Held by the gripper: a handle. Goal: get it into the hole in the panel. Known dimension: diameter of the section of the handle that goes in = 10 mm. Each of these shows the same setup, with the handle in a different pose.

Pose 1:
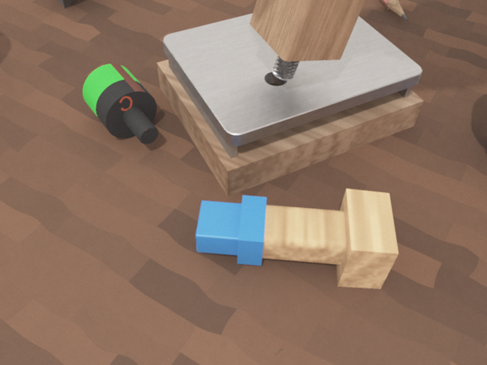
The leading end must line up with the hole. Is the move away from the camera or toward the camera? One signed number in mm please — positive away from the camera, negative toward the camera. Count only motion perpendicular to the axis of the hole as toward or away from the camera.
3
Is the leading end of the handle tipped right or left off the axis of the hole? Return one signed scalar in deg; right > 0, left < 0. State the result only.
-13
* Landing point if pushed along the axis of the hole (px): [281, 83]

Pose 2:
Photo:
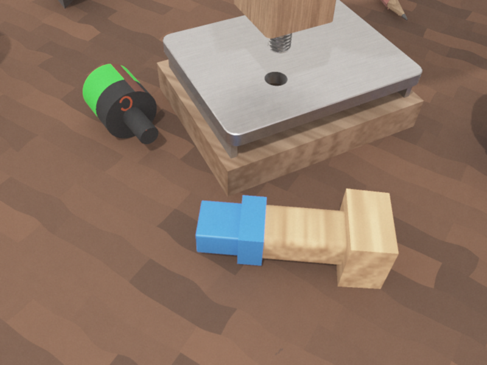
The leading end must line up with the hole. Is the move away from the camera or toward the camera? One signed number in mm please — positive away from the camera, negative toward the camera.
0
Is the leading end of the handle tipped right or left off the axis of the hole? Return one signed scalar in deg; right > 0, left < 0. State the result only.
0
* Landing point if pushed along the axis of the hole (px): [276, 78]

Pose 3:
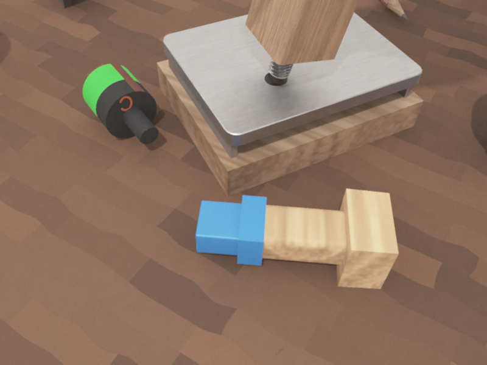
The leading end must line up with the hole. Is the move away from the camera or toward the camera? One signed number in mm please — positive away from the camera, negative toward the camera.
-1
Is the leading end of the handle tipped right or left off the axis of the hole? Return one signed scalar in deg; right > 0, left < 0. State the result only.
-12
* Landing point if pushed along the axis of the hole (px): [278, 77]

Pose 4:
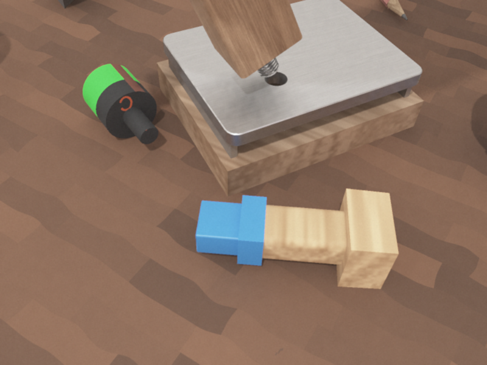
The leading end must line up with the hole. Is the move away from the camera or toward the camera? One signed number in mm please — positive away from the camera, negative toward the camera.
-1
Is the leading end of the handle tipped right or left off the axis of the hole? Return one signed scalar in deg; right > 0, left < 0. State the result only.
22
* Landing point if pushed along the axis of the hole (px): [268, 76]

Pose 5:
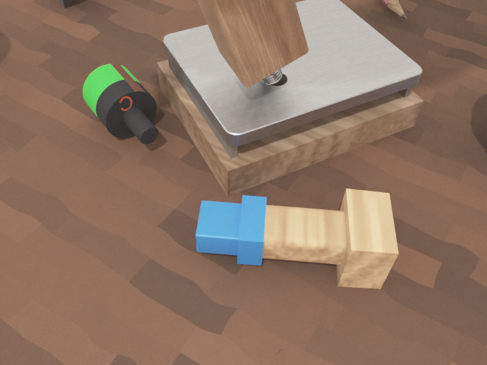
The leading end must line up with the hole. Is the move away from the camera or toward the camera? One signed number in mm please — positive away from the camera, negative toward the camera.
1
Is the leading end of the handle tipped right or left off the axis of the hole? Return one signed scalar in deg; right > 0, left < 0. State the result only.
18
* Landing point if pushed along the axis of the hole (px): [271, 79]
